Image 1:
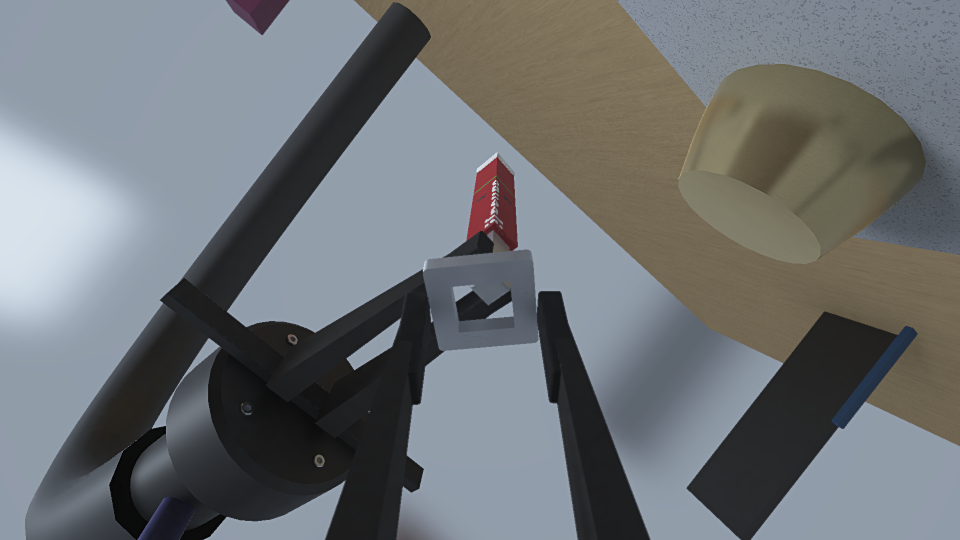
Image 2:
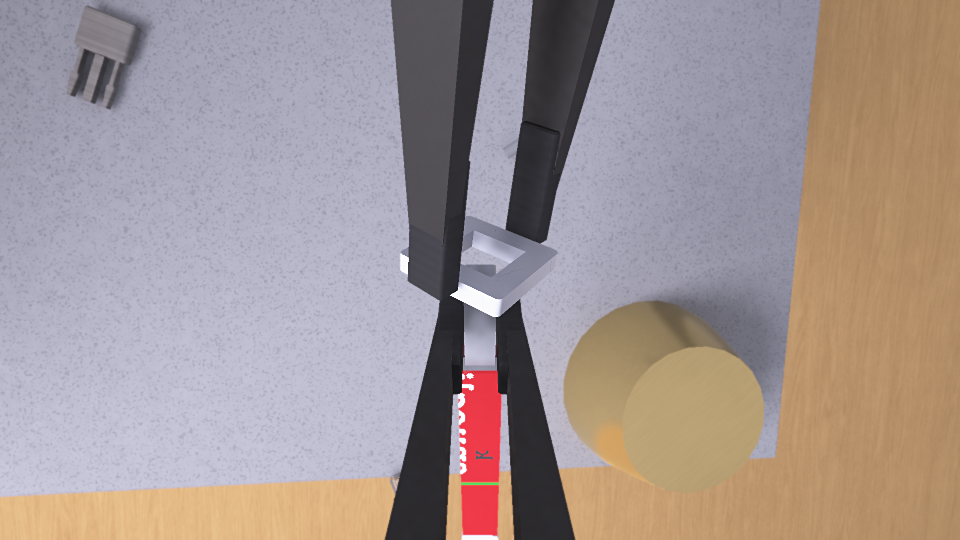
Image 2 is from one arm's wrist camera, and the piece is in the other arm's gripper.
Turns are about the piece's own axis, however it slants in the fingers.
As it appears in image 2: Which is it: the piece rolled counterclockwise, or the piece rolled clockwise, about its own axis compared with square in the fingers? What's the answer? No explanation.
counterclockwise
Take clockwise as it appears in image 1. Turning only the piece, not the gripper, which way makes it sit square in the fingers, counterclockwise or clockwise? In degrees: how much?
clockwise, 6°
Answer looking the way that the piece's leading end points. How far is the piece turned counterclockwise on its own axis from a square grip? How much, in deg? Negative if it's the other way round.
+6
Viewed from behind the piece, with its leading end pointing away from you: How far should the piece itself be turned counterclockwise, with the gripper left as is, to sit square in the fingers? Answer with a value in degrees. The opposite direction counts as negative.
-6
